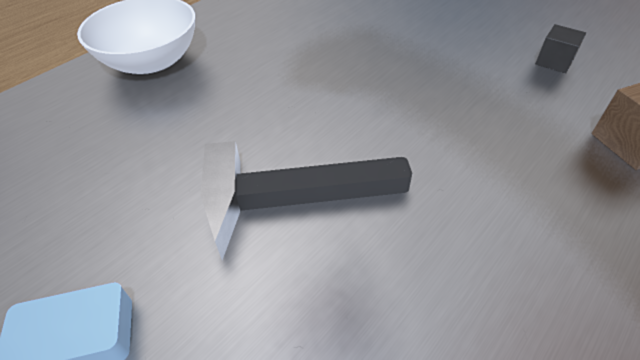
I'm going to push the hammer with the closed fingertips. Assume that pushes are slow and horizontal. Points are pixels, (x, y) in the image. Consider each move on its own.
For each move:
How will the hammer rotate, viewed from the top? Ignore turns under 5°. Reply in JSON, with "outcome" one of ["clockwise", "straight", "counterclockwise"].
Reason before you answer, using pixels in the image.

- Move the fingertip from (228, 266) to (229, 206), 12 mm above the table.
Center of mass: (230, 187)
The line of the push goes through the center of mass.
The fingertip meets that side 74° from head-on, so it slides along it, and the force ends up left of the center of mass.
That turns it clockwise.
Answer: {"outcome": "clockwise"}

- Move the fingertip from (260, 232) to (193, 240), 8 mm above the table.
Center of mass: (230, 187)
Looking along the push, its line passes 48 mm left of the center of mass.
Pushing on the left turns it clockwise.
Answer: {"outcome": "clockwise"}

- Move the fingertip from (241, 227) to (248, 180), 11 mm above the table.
Center of mass: (230, 187)
Looking along the push, its line passes 14 mm right of the center of mass.
Pushing on the right turns it counterclockwise.
Answer: {"outcome": "counterclockwise"}
